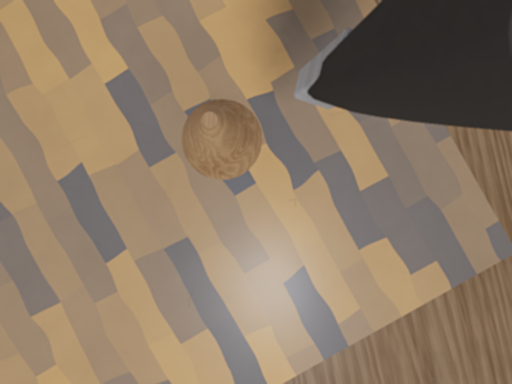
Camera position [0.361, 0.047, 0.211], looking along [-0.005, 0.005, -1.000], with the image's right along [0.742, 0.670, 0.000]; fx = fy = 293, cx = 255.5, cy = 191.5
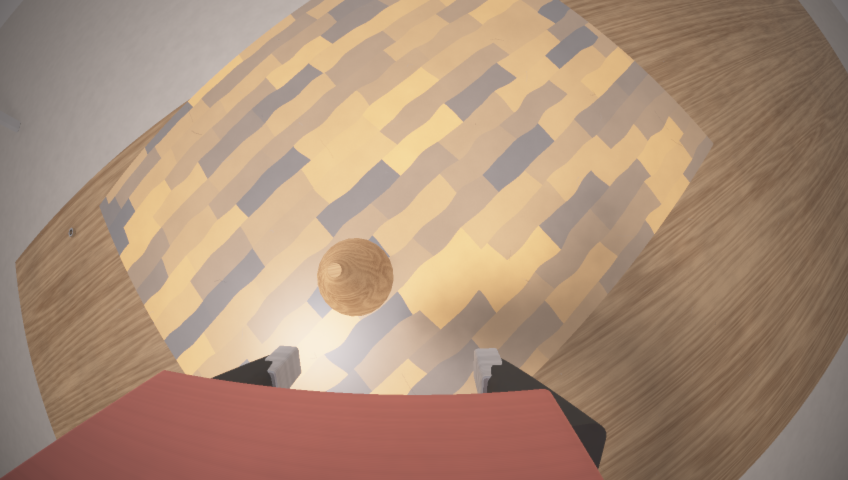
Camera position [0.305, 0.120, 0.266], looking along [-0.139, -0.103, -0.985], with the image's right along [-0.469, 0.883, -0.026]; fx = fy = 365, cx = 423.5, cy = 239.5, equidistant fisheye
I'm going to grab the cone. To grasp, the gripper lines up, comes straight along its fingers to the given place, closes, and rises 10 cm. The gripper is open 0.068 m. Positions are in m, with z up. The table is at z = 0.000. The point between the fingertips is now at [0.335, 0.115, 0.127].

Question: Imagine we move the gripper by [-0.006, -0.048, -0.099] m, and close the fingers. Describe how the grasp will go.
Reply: It slips out of the fingers as they lift.

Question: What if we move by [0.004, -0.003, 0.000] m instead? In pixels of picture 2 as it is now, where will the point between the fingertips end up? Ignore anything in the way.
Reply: [373, 369]

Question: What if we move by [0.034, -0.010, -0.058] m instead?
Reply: [354, 390]

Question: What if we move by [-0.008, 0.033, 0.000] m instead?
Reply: [470, 384]

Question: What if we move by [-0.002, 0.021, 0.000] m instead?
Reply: [435, 384]
